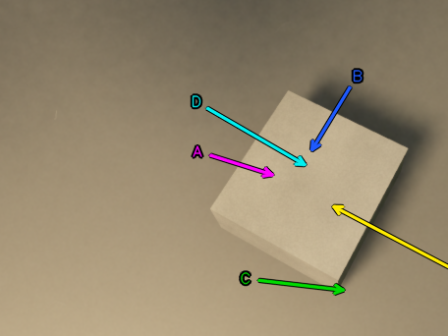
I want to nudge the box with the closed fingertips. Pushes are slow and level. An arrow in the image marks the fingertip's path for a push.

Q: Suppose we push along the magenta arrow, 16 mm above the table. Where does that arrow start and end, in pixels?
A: From (210, 155) to (271, 174)

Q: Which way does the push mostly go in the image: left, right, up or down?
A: right

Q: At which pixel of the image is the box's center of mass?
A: (311, 189)

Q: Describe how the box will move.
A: It slides along with almost no turn.
